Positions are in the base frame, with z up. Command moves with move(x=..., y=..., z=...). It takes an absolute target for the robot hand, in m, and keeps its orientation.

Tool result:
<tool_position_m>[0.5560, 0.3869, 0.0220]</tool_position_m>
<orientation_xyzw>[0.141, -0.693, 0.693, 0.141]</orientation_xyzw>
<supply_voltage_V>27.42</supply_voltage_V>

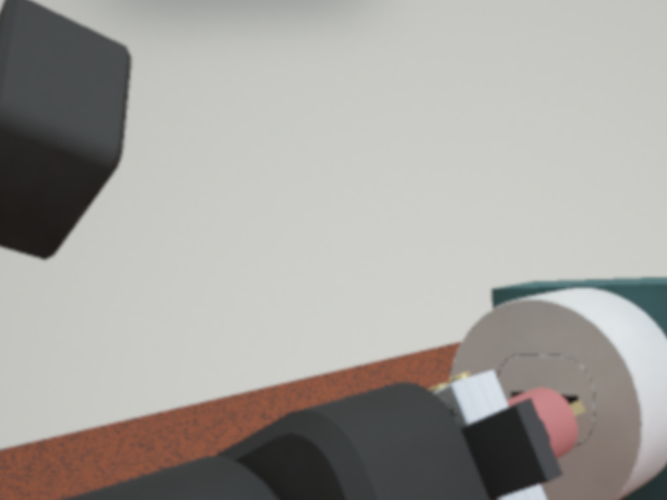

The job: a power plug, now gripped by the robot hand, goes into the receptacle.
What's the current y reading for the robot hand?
0.3869 m
